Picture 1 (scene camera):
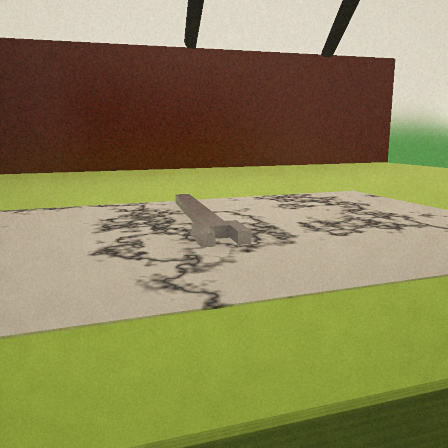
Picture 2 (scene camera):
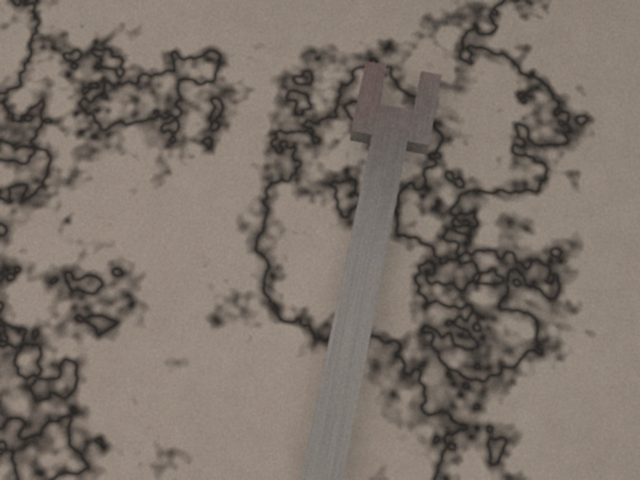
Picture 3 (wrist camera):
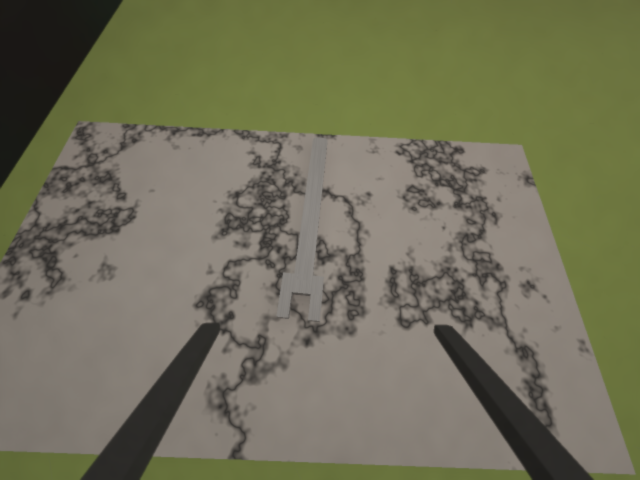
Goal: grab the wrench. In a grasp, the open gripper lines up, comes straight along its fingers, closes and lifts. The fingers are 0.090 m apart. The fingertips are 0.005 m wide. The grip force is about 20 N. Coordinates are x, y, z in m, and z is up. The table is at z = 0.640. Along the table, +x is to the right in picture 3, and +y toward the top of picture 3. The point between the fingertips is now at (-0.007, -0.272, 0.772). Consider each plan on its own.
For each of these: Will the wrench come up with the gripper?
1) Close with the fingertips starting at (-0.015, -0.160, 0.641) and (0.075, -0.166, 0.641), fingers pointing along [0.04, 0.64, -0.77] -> No
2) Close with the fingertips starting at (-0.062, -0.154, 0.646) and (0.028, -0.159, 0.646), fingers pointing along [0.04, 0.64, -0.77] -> Yes
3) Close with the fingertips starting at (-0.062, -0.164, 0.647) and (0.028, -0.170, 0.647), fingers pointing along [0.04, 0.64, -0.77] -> Yes
